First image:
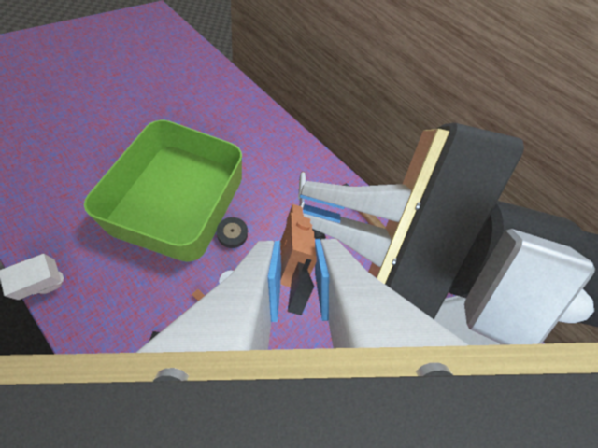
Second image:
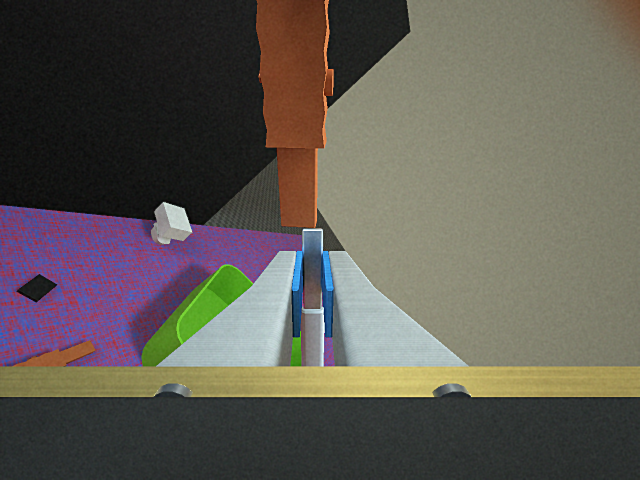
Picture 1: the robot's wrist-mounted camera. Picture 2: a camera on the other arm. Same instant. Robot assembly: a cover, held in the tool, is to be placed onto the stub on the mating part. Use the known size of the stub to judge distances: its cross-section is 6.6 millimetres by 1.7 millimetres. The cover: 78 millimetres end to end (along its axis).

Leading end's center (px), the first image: (294,213)
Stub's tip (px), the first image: (301,208)
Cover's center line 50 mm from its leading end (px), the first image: (297,254)
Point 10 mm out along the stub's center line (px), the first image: (301,213)
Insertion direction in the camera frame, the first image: [0.04, -0.36, 0.93]
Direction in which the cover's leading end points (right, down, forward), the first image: [-0.02, -0.37, 0.93]
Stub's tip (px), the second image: (312,228)
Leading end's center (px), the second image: (299,223)
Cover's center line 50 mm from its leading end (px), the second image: (294,27)
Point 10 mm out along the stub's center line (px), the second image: (312,197)
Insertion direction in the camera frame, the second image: [0.00, 0.88, 0.47]
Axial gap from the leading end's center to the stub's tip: 0.3 mm
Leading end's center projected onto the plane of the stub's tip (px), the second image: (299,224)
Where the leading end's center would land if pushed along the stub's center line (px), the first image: (294,213)
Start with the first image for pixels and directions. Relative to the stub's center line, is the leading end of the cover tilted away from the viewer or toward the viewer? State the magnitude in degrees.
Toward, 1°
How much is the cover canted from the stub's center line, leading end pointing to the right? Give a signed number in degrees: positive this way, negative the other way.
-3
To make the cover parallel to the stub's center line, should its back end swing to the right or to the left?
Left
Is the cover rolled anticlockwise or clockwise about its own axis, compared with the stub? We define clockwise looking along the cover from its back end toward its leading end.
Clockwise
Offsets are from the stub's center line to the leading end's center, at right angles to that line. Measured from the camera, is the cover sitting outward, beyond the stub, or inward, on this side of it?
Outward
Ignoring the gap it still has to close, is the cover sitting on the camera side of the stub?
No
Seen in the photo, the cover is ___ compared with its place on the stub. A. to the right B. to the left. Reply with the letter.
B
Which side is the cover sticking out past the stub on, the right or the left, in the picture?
left
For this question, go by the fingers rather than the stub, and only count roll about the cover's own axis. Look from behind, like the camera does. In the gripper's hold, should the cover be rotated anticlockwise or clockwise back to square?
It should be rotated anticlockwise by 21 degrees.
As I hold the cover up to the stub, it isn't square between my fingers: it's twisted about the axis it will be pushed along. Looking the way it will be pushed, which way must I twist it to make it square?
Counterclockwise
